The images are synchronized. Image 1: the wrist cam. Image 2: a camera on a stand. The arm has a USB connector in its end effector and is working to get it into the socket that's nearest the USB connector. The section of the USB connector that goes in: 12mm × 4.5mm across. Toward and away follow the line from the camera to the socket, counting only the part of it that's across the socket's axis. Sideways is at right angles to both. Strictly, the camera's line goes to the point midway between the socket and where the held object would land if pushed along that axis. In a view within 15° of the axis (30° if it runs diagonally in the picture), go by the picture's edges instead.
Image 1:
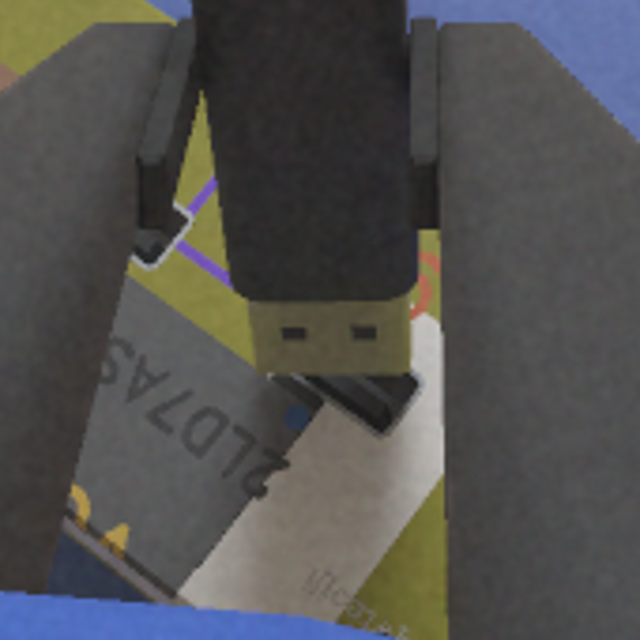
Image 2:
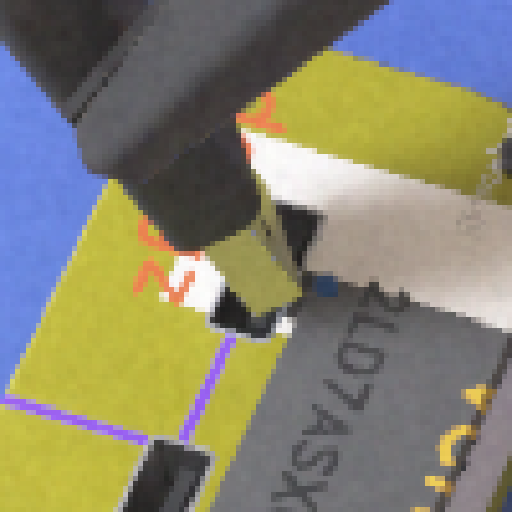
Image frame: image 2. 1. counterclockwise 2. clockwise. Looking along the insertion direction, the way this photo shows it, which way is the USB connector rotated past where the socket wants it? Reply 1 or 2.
1
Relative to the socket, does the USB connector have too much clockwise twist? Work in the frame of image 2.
No.
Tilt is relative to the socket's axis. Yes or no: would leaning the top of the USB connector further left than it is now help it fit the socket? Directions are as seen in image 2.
no
